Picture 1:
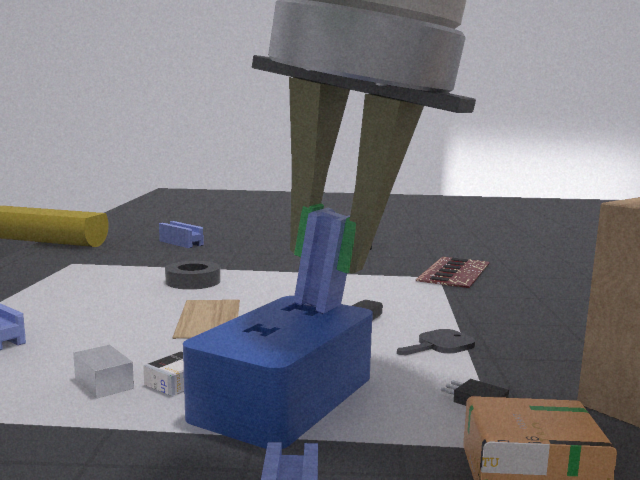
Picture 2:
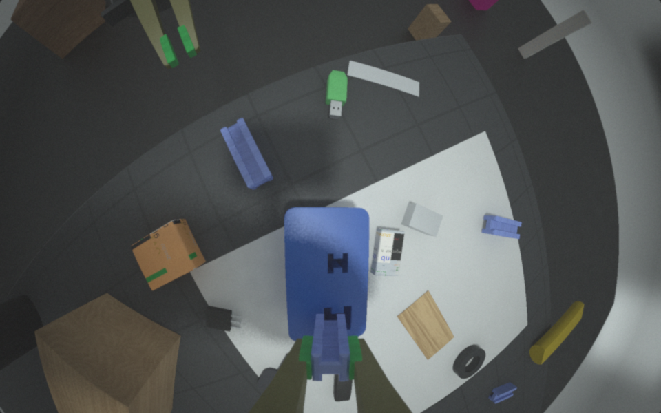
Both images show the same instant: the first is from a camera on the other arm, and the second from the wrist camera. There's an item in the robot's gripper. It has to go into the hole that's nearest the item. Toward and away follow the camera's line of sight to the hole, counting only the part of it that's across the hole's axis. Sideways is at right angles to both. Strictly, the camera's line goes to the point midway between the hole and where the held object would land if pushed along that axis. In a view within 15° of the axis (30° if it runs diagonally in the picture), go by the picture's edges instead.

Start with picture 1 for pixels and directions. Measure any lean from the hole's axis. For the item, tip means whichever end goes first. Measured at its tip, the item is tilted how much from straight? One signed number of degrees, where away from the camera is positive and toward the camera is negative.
+5°
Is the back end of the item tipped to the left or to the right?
right
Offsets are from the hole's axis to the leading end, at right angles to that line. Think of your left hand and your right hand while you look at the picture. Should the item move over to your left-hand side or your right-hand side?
It should move over to the left-hand side.
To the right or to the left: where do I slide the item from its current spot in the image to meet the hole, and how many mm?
To the left, 5.6 mm
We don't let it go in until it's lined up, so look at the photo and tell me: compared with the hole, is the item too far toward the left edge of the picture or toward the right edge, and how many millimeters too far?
Toward the right edge, 5.6 mm
